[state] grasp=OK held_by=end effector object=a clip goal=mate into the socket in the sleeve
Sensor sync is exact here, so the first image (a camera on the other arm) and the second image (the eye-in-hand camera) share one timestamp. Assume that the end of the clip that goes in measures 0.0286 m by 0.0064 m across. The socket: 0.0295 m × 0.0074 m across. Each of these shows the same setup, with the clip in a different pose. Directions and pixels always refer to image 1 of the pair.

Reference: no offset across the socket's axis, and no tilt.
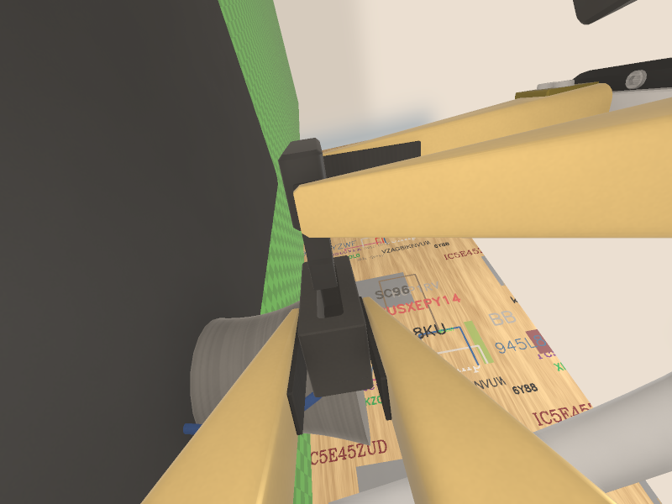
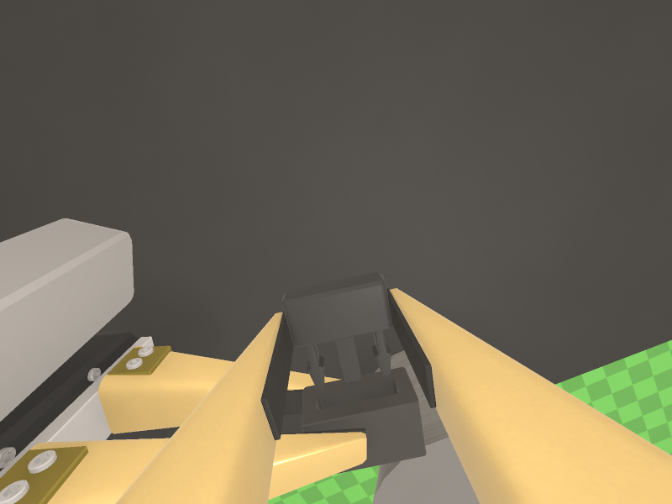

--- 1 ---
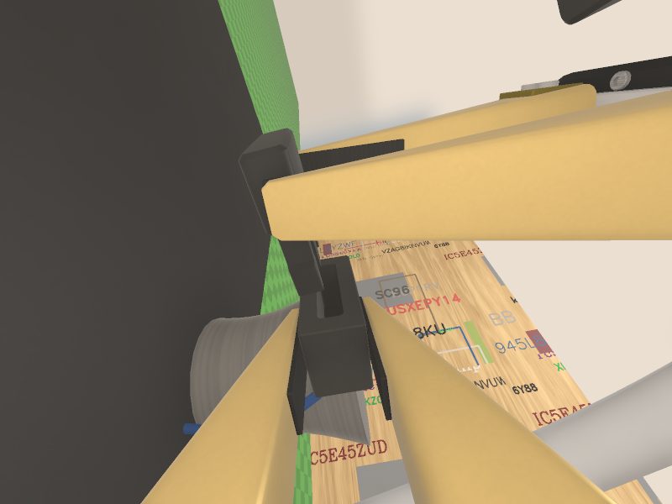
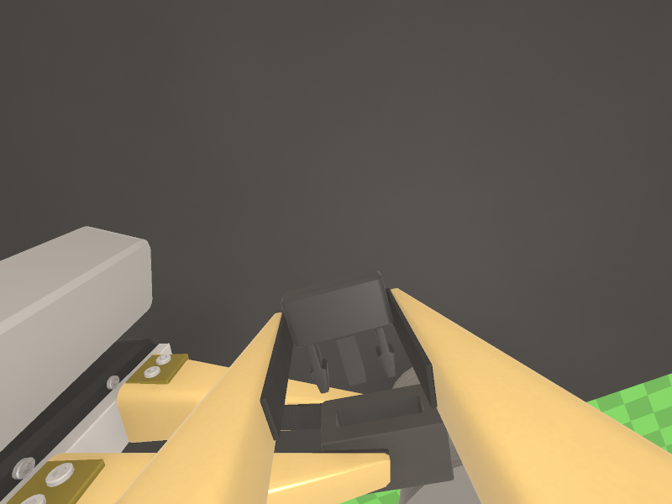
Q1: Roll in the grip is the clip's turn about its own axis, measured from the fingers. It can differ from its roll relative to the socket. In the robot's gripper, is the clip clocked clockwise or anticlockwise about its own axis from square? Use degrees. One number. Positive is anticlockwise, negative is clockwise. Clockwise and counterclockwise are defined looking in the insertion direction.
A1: -2

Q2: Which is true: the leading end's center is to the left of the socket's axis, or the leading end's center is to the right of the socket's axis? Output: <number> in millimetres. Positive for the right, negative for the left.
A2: -4.0

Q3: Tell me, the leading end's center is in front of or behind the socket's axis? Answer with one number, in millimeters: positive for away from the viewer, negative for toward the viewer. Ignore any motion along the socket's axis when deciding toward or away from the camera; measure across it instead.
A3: -4.6

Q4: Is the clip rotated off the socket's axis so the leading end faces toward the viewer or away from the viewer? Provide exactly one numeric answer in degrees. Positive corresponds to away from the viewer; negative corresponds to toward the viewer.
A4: 3
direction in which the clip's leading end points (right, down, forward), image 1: [0.22, 0.84, 0.49]
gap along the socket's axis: 11.1 mm

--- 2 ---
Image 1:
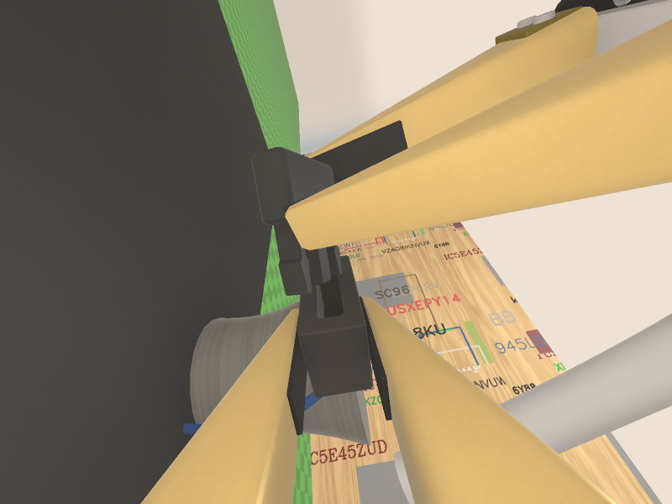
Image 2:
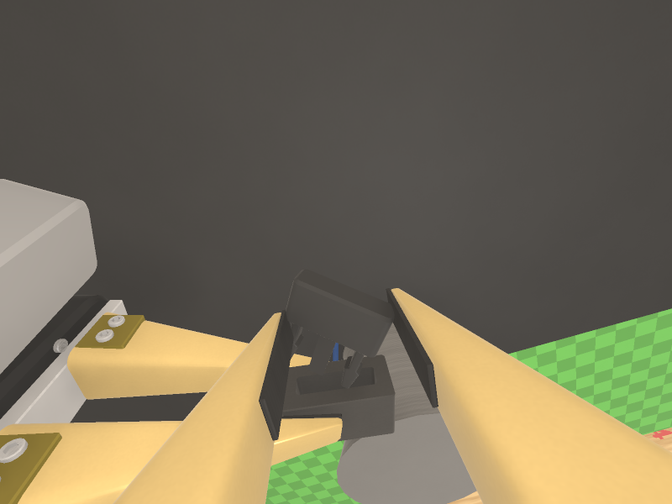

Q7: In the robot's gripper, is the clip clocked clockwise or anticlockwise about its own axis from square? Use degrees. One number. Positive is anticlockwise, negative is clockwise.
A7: -23

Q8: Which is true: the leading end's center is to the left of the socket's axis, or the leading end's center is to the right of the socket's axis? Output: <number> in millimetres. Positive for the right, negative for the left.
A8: -2.8

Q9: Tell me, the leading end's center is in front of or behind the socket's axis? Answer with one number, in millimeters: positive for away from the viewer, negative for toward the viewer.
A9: -5.7

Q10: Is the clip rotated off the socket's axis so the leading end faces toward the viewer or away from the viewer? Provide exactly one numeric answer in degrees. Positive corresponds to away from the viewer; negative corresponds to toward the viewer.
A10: -22
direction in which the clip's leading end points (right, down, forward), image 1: [0.16, 0.98, 0.08]
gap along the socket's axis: 5.8 mm

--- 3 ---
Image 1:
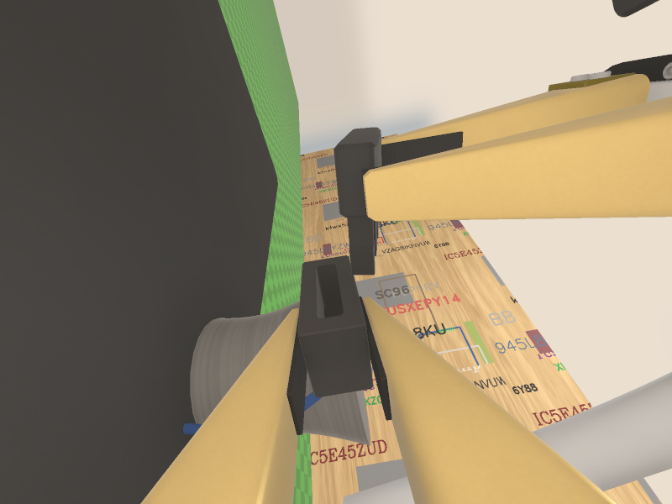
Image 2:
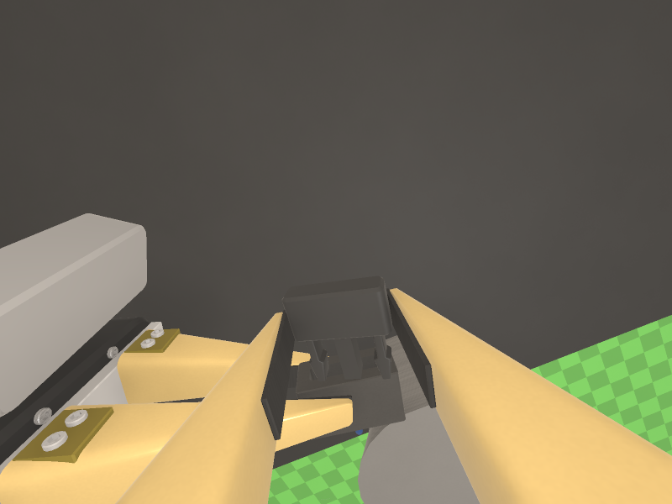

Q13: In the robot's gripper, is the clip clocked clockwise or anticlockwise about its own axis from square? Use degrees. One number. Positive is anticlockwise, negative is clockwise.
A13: -14

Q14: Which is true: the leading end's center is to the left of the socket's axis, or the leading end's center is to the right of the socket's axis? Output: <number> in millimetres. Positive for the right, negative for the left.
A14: 13.7

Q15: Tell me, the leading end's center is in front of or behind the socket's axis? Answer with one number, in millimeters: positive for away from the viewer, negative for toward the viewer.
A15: 4.3

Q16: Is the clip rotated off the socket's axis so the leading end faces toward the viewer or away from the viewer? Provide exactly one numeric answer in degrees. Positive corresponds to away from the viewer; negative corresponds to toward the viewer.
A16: 2
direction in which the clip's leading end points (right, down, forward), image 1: [0.09, 0.88, 0.47]
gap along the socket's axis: 8.0 mm

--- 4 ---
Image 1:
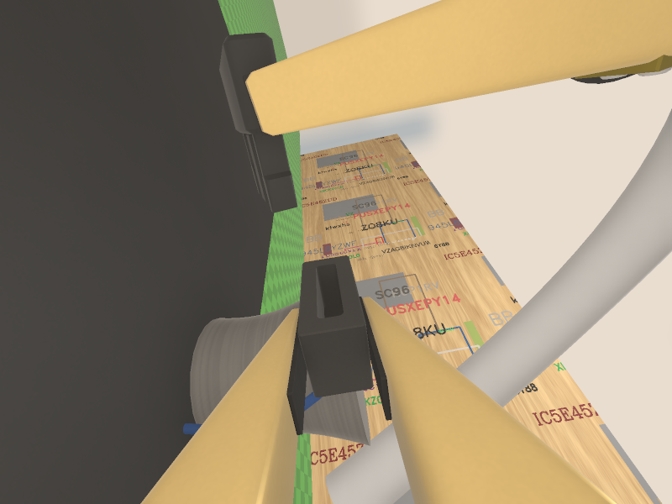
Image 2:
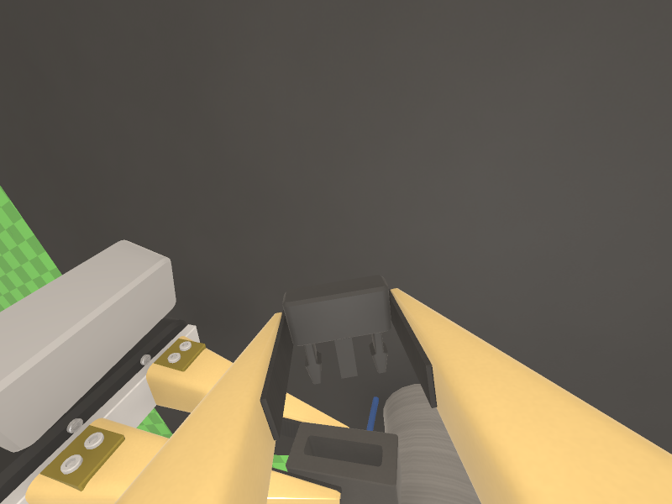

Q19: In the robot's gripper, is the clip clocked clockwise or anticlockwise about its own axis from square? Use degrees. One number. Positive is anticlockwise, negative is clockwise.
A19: 0

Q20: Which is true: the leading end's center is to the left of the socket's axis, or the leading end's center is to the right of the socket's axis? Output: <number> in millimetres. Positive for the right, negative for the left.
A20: -9.7

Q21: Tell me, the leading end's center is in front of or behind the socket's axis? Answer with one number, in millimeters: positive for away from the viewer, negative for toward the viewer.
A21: 5.4

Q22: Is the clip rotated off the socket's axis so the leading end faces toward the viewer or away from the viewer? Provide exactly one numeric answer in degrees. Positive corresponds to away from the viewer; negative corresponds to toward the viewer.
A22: 0
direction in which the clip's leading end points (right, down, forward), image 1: [0.14, 0.89, 0.44]
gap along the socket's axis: 29.4 mm

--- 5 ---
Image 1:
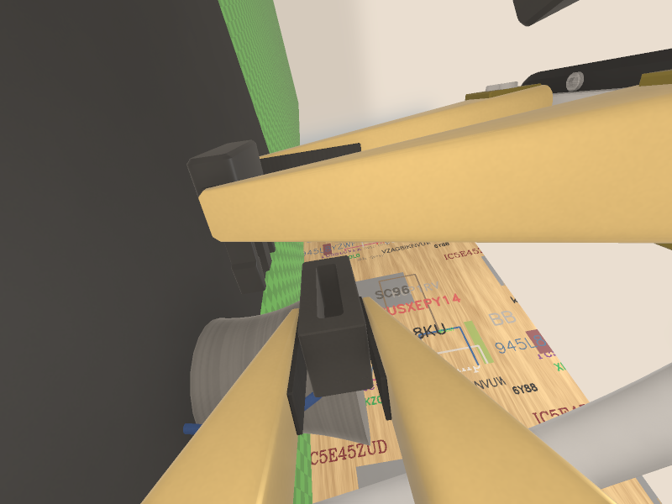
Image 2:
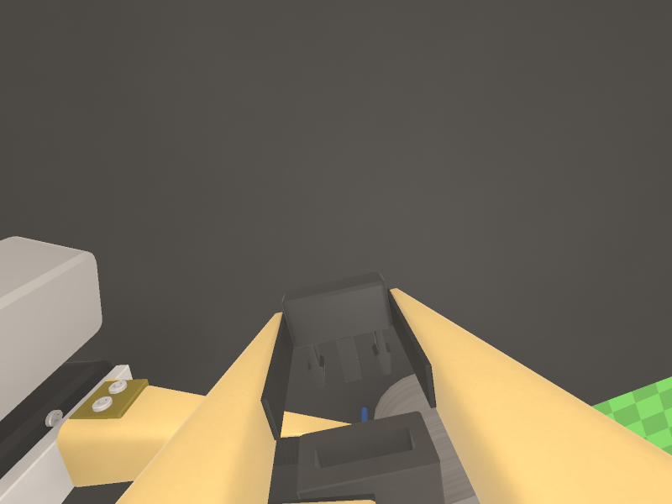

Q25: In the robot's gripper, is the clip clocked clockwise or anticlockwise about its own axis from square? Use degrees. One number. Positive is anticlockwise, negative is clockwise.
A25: 0

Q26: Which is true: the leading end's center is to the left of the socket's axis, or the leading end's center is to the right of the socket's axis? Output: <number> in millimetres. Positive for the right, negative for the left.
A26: -18.6

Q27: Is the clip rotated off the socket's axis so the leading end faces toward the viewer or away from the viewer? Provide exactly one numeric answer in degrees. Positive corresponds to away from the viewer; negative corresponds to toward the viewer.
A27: 1
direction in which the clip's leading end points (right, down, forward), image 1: [0.13, 0.88, 0.45]
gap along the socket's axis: 10.0 mm
